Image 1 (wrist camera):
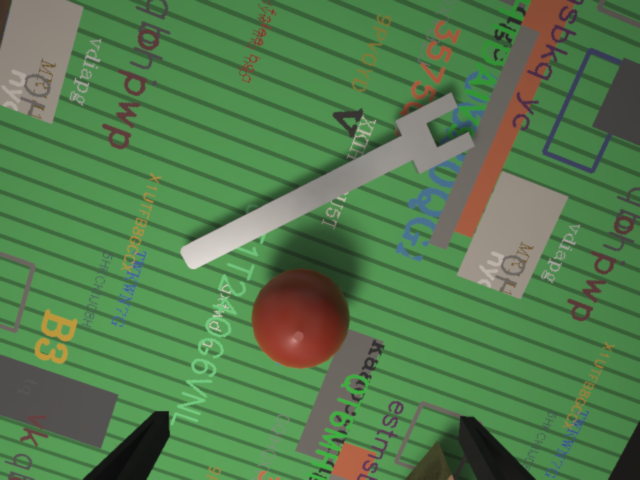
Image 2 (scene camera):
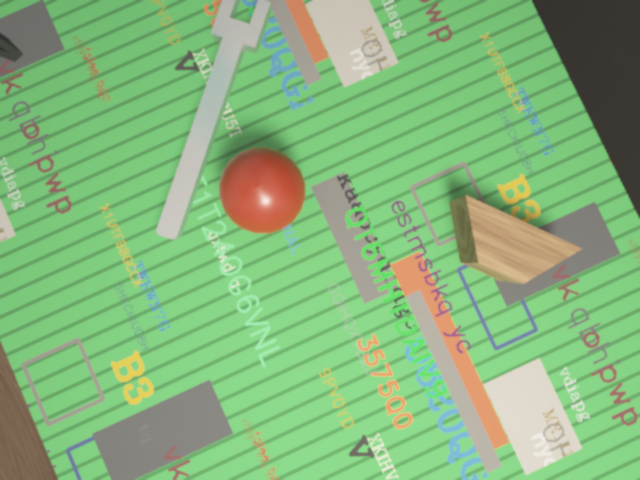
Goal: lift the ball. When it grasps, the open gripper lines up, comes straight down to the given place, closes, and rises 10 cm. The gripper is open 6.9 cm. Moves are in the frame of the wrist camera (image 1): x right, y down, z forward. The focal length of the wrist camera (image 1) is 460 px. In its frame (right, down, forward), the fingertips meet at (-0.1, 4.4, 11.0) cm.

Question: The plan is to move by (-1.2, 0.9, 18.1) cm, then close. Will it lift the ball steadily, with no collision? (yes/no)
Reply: yes
